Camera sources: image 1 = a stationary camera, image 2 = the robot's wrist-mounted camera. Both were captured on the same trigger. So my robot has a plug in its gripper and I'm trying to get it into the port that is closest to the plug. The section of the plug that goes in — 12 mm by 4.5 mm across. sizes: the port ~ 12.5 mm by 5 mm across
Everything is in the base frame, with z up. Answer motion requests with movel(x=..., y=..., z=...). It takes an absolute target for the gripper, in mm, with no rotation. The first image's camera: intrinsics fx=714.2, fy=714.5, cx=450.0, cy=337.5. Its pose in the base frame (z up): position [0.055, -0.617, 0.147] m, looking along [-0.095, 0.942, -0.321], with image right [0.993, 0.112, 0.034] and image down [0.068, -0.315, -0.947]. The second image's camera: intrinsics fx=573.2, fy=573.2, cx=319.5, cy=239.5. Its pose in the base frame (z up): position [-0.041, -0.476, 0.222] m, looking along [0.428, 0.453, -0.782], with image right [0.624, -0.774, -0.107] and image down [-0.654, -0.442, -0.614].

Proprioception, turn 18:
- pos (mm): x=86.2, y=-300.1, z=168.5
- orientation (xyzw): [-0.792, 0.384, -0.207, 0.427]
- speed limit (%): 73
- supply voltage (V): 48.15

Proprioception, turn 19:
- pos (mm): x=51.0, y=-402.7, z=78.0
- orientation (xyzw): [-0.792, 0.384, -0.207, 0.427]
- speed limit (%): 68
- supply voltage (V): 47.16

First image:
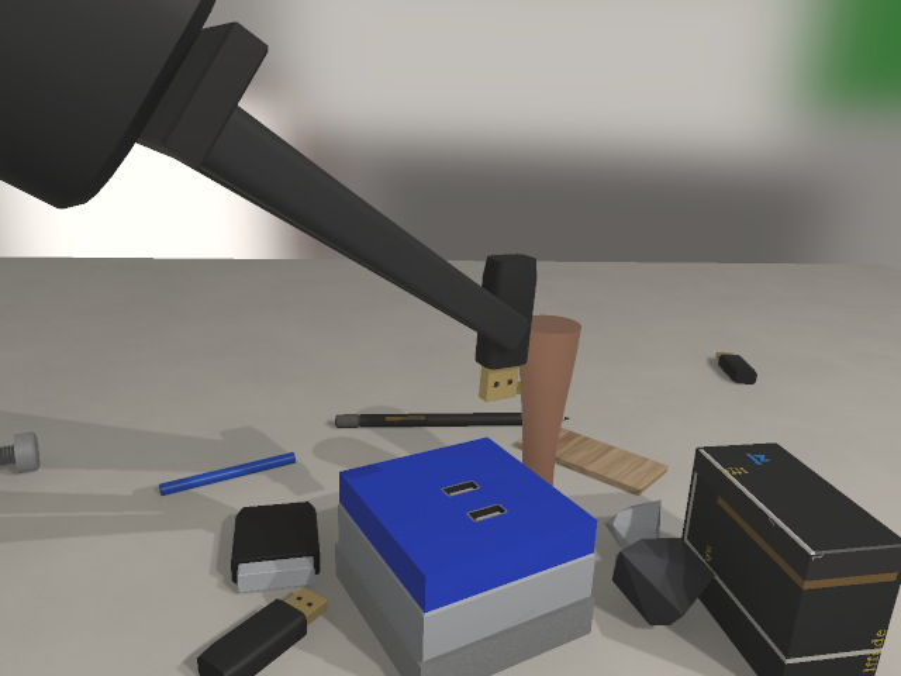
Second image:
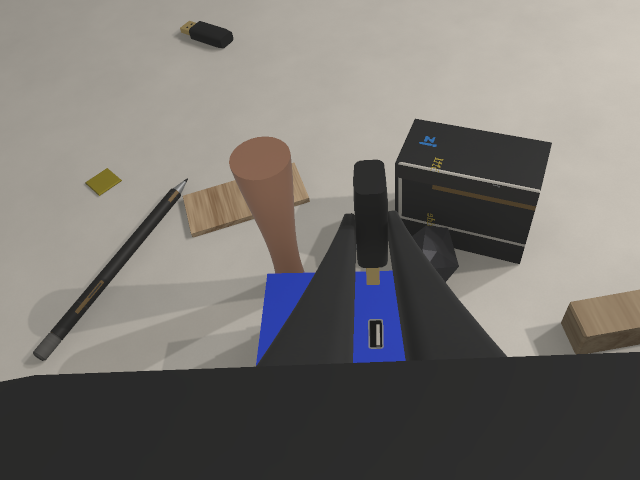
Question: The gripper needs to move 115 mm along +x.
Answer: movel(x=166.0, y=-402.7, z=78.0)
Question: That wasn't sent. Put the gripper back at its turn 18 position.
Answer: movel(x=86.2, y=-300.1, z=168.5)
